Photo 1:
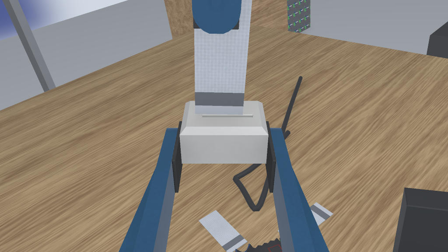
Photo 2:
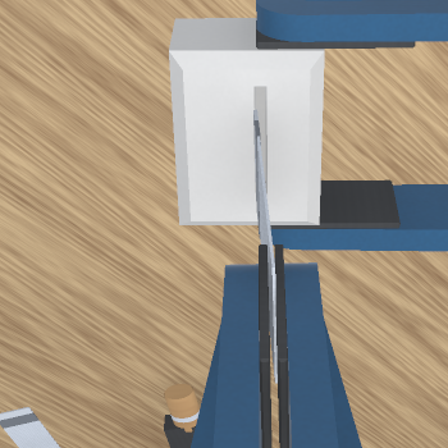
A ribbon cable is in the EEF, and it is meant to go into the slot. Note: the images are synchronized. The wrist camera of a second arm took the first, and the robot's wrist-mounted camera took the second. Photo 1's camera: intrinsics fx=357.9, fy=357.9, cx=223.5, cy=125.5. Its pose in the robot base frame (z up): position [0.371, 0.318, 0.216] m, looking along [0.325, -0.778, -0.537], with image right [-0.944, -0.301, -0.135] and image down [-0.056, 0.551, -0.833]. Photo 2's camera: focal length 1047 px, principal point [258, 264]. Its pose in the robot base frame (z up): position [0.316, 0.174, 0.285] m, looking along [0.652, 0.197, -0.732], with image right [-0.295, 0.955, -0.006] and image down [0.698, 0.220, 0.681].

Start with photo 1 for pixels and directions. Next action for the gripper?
Tilt the ribbon cable's back end 2° left and 4° farther from the camera, pivoting on its tip. Move the ribbon cable 0.34 cm right and 0.07 cm closer to the camera. Then push it straight in.
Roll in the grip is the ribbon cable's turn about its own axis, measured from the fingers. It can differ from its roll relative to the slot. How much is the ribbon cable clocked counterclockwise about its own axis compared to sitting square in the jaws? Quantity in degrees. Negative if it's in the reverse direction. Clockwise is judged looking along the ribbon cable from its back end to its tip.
0
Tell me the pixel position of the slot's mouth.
[227, 115]
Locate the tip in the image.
[218, 113]
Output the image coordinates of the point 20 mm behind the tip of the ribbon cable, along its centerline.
[220, 68]
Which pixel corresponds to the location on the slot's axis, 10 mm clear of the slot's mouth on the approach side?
[227, 93]
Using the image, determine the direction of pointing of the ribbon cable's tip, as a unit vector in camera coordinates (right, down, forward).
[-0.04, 0.81, 0.59]
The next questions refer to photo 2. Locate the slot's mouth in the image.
[260, 141]
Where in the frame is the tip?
[256, 161]
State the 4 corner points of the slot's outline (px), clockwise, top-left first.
[255, 87], [265, 87], [265, 192], [256, 192]
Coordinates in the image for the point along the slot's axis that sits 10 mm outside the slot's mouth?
[259, 171]
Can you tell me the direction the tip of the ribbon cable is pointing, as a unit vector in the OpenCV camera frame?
[-0.05, -0.54, 0.84]
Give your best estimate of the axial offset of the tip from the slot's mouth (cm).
0.05
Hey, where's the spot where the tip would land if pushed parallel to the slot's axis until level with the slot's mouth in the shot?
[257, 159]
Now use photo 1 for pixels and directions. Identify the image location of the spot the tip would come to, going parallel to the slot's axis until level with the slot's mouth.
[218, 114]
